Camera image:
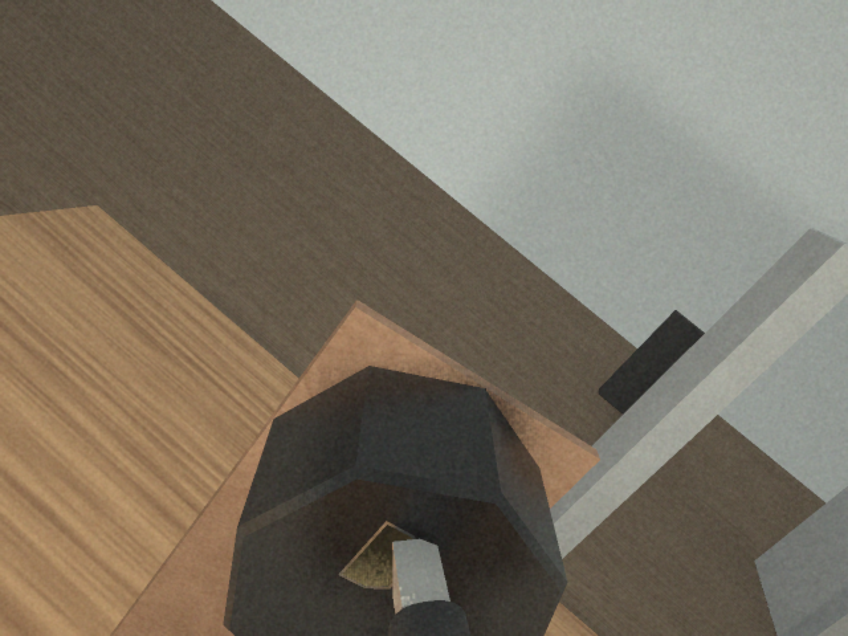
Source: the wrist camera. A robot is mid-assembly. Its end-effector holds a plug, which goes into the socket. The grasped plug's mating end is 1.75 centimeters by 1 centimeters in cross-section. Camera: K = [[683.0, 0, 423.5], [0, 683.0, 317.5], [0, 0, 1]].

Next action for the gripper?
Tilt the plug's rear end 9° left, pivoting on its tip. Roll it 35° clockwise, as seen from its rear end. Shift the plug 6.9 mm left. Then slide it straight in.
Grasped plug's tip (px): (414, 567)
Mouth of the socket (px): (384, 560)
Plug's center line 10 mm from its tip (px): (421, 604)
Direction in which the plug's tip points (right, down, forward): [-0.15, -0.46, 0.87]
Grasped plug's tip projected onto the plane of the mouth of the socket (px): (414, 561)
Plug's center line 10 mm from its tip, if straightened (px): (414, 603)
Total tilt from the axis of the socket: 9°
